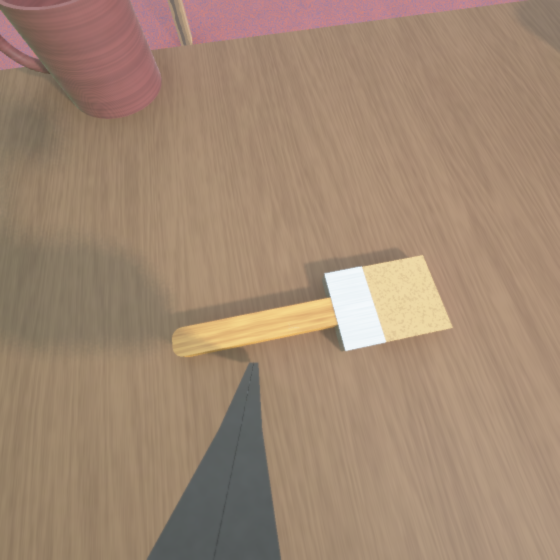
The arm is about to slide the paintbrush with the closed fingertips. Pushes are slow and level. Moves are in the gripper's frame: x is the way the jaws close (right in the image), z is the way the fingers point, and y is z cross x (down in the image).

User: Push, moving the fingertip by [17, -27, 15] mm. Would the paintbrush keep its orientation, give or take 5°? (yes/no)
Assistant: no

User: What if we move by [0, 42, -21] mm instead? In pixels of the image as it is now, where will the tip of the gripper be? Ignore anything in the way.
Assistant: [252, 451]
